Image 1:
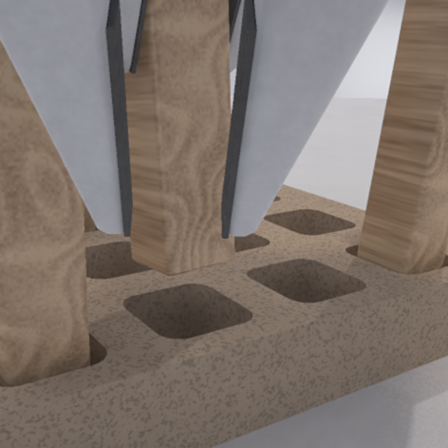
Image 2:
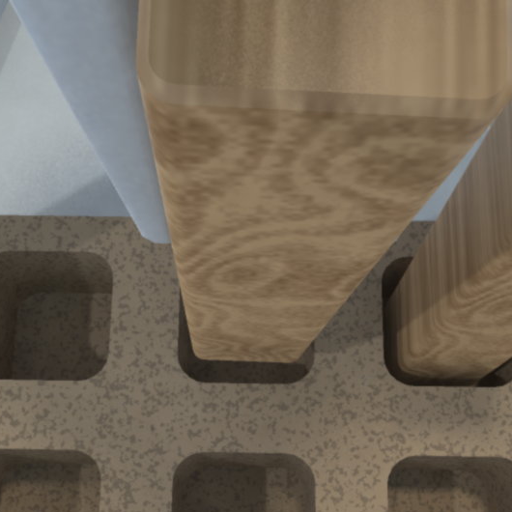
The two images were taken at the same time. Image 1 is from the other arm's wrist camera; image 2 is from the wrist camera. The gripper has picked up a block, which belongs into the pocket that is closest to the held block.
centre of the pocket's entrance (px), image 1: (186, 308)
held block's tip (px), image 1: (182, 260)
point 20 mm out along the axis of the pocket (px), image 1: (190, 221)
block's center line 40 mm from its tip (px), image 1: (169, 55)
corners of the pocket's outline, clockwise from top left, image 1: (114, 300), (200, 280), (262, 317), (169, 343)
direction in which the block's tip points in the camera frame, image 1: [0.08, 0.91, 0.41]
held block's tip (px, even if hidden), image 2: (248, 308)
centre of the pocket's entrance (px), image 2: (246, 317)
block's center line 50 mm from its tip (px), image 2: (272, 198)
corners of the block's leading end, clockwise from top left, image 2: (200, 258), (298, 262), (296, 359), (196, 355)
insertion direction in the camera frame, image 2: [0.00, 0.23, 0.97]
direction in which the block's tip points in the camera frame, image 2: [-0.03, 0.11, 0.99]
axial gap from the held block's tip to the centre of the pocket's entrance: 11 mm
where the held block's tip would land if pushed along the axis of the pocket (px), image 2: (247, 328)
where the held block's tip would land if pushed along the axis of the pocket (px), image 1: (180, 305)
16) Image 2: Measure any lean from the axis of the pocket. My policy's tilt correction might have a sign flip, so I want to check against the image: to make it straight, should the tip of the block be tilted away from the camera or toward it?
The tip should be tilted toward the camera.
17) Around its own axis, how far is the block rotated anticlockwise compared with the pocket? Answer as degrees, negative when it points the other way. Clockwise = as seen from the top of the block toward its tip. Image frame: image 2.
-0.9
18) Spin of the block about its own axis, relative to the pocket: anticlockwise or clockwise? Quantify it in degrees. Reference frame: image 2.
clockwise, 0.9°
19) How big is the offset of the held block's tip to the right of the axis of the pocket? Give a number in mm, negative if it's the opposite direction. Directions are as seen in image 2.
0
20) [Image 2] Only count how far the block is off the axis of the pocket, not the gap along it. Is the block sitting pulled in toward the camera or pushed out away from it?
Pulled in toward the camera, 2 mm.
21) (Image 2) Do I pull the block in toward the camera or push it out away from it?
Push it out away from the camera, 2 mm.
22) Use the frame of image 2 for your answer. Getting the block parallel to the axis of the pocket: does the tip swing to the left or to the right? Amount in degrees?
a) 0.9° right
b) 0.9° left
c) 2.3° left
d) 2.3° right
d
